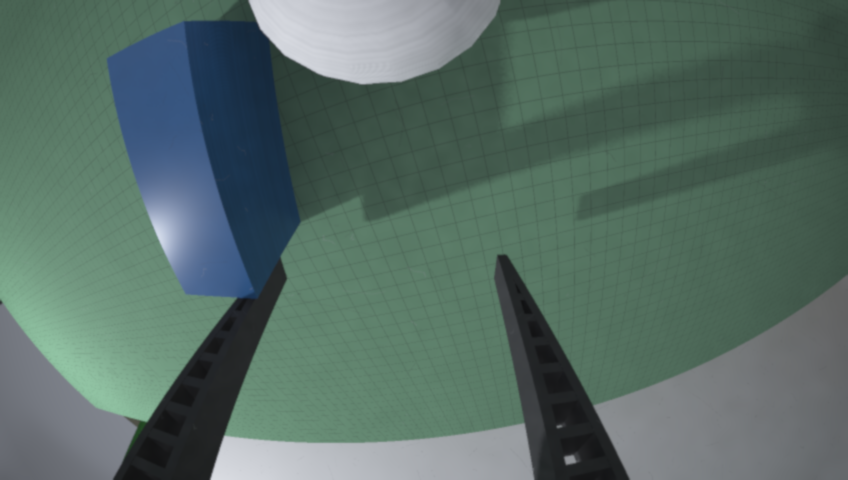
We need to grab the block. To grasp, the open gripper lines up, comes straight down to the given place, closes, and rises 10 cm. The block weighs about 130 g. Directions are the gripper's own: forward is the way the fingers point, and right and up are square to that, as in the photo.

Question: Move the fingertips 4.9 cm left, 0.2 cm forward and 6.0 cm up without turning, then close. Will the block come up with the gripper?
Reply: Yes

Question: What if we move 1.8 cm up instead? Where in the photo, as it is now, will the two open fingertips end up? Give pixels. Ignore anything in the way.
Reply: (272, 229) and (500, 226)

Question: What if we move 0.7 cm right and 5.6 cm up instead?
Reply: (267, 128) and (531, 120)

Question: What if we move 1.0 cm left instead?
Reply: (263, 266) and (470, 266)

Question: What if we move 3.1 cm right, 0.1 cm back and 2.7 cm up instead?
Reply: (347, 206) and (585, 205)

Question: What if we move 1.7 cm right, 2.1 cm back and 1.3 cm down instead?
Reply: (316, 329) and (544, 327)
